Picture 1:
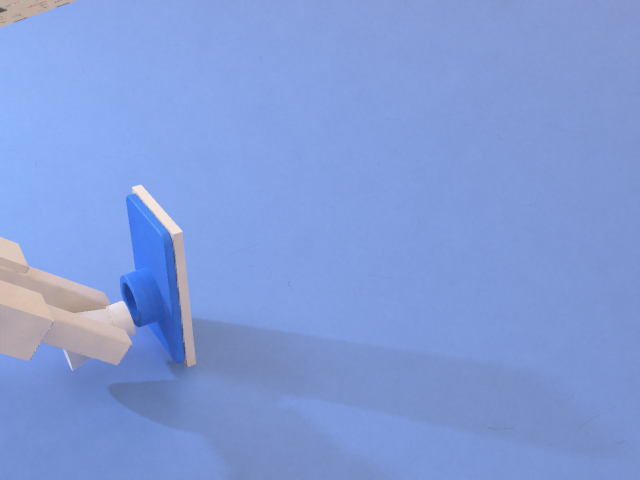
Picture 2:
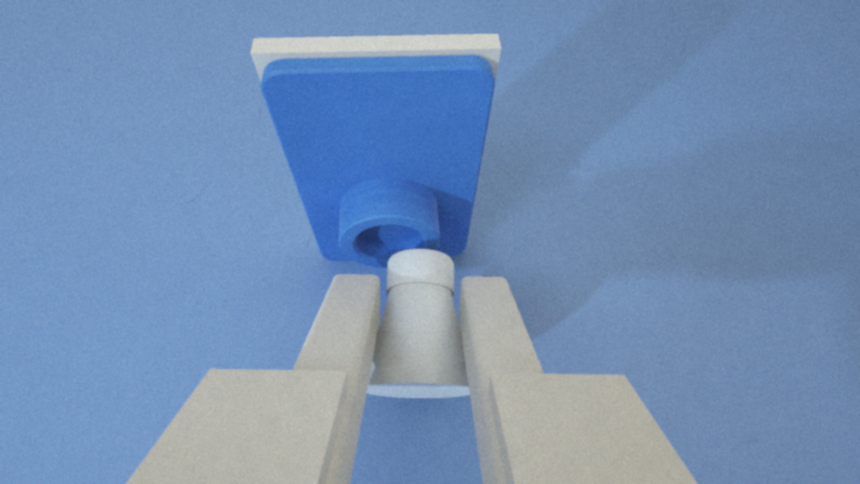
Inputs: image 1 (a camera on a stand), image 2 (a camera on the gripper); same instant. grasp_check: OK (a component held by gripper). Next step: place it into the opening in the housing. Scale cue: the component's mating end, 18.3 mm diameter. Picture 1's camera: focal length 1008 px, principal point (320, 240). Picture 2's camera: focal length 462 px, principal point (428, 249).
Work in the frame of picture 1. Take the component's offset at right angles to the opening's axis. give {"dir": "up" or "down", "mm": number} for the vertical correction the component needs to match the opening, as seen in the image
{"dir": "up", "mm": 7}
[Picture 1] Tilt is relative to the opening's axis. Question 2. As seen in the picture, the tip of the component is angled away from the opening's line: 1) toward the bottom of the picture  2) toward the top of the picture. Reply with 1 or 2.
2
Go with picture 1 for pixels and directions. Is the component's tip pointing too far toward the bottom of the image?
No
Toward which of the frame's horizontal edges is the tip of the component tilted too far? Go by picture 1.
Toward the top edge
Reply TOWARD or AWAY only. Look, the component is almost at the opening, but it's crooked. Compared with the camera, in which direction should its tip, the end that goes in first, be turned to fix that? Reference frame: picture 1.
AWAY
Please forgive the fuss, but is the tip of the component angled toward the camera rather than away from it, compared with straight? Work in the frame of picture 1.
Yes
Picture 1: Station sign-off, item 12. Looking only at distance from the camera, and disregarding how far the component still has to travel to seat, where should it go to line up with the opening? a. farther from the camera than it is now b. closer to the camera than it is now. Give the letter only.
a
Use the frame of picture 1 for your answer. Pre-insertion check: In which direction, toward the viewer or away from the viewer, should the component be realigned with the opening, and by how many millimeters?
Away from the viewer, 5 mm
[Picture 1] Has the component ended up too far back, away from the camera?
No
